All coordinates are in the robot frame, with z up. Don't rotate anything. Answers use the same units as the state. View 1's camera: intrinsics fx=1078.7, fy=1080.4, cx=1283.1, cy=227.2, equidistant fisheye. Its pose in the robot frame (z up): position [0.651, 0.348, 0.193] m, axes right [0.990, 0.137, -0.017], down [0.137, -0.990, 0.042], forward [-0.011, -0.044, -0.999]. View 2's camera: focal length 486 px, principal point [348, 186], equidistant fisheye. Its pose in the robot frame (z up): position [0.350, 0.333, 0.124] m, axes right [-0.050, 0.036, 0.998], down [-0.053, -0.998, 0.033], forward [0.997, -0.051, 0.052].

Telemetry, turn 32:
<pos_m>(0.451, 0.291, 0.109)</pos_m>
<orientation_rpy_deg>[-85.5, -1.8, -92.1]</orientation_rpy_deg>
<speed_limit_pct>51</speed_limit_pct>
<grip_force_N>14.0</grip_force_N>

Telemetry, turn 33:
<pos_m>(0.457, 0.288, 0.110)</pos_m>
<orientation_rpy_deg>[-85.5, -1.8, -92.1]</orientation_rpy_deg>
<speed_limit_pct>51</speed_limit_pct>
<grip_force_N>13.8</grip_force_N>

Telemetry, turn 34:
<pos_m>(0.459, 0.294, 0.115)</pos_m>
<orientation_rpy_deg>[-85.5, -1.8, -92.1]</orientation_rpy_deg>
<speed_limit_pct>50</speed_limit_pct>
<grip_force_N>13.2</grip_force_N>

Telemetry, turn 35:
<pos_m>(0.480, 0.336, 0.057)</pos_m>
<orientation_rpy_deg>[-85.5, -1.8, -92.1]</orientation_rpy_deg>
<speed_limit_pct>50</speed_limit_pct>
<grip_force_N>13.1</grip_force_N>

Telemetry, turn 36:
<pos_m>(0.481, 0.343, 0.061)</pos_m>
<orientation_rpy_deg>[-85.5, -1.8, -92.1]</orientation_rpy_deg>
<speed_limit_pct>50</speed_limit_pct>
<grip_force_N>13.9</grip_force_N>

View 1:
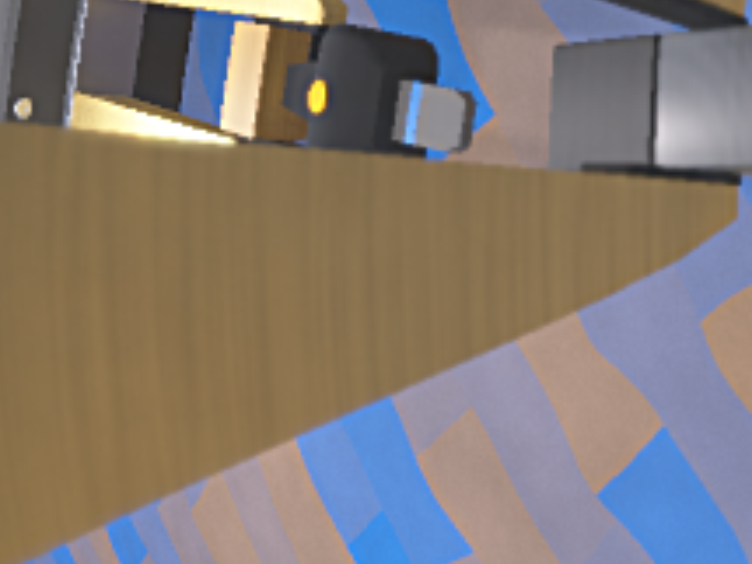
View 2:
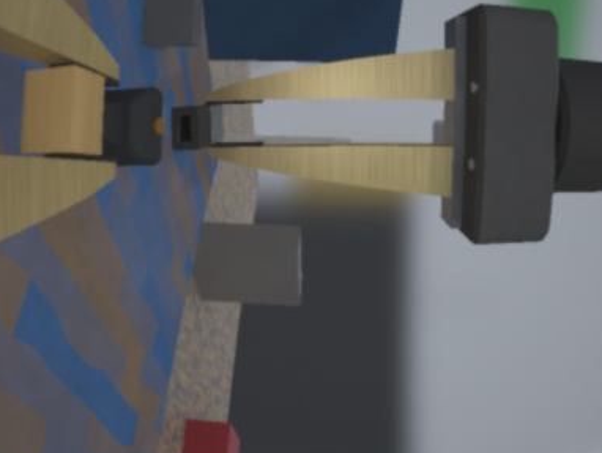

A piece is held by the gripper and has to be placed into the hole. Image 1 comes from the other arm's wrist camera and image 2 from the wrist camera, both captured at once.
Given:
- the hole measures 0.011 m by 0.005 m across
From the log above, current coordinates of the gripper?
(0.481, 0.343, 0.061)
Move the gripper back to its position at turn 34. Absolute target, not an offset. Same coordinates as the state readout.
(0.459, 0.294, 0.115)
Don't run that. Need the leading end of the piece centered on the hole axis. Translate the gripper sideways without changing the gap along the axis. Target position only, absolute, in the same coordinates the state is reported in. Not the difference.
(0.481, 0.343, 0.061)
